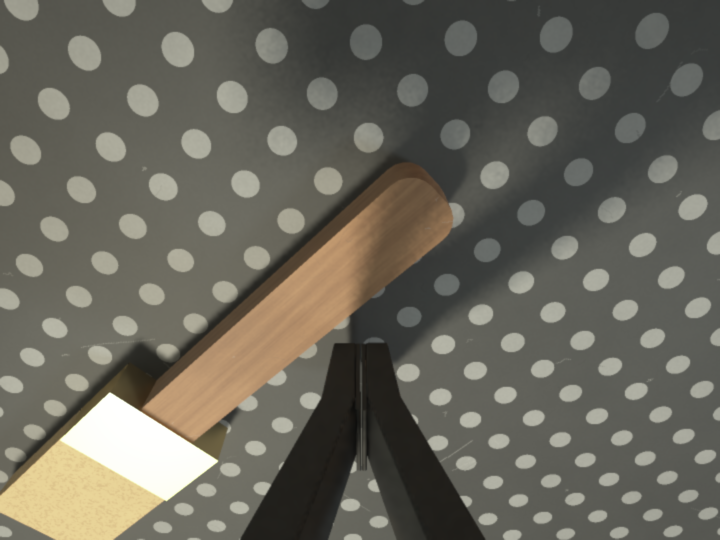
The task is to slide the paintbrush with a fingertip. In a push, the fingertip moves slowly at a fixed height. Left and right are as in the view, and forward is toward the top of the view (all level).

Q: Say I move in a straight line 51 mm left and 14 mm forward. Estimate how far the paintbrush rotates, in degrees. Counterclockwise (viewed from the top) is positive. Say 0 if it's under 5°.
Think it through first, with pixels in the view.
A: The push goes from (360, 372) to (165, 331).
In the view, it goes mostly left.
The center of mass is at (177, 408). Projected to the push's height, it's at (174, 415).
The push's line passes above the center of mass.
Pushing left, above the center of mass, turns it counterclockwise.
Answer: 28
